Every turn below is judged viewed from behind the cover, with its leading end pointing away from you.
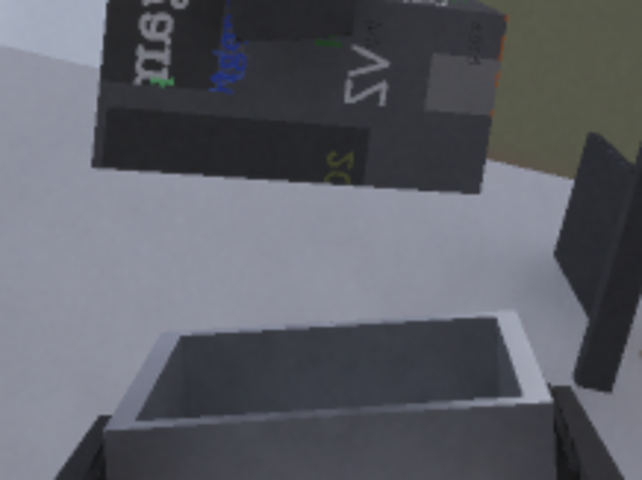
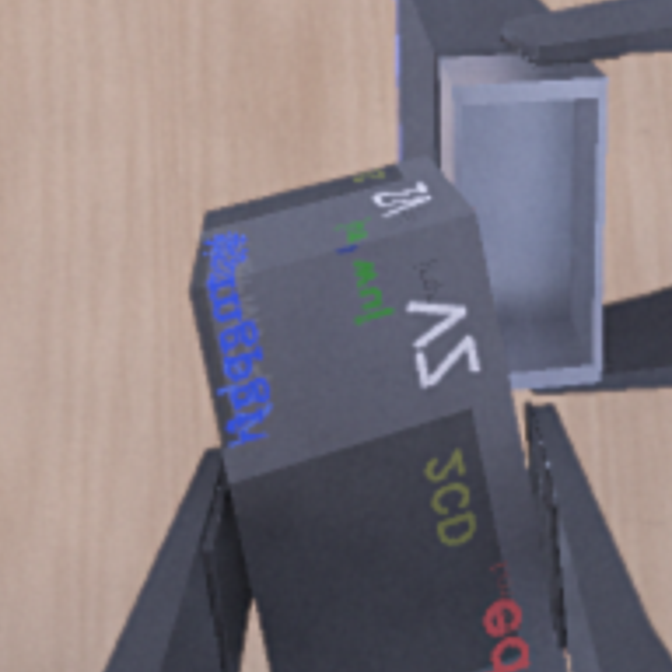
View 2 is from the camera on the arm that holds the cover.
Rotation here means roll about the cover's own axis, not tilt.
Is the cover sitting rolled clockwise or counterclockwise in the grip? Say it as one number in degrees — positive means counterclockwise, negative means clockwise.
5
